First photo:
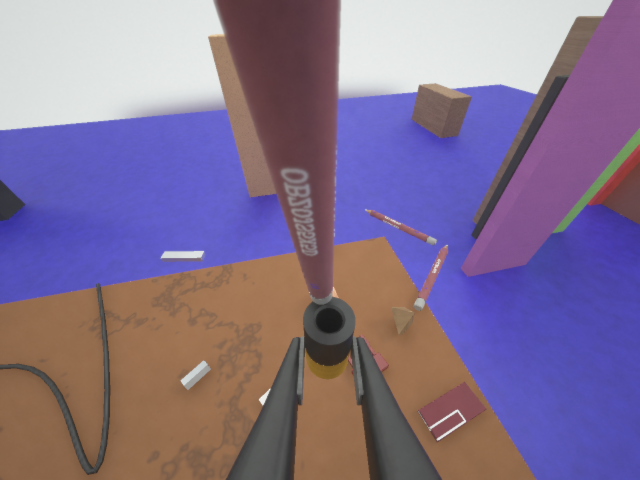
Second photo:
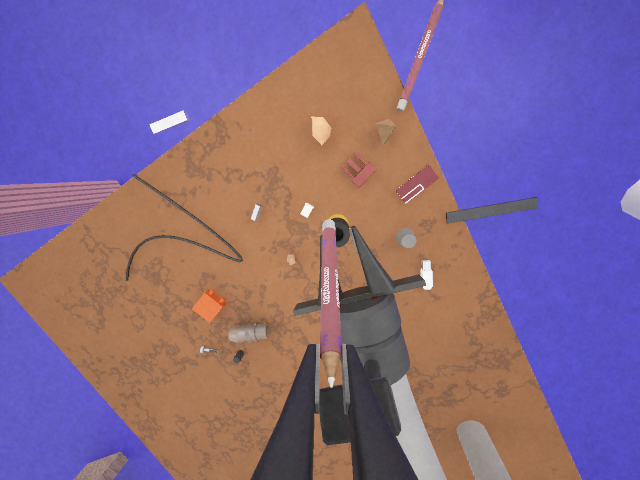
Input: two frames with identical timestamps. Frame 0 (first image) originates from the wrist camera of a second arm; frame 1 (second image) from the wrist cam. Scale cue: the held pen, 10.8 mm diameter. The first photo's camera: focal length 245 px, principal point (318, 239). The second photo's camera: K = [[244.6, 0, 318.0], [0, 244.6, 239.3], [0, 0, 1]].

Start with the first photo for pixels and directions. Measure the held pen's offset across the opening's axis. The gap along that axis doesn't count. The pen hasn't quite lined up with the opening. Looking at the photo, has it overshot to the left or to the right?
It has overshot to the left.
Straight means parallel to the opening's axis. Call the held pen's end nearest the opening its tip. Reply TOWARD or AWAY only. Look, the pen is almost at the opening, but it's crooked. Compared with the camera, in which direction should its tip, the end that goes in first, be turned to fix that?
TOWARD
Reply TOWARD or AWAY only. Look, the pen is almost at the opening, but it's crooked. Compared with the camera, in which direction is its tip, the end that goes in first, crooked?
AWAY
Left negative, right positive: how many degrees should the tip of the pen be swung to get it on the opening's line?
-2°
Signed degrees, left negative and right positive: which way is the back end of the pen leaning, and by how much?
-2°
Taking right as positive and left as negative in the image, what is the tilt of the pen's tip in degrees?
2°
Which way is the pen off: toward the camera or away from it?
Away from the camera, 11.7 mm.
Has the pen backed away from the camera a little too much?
Yes
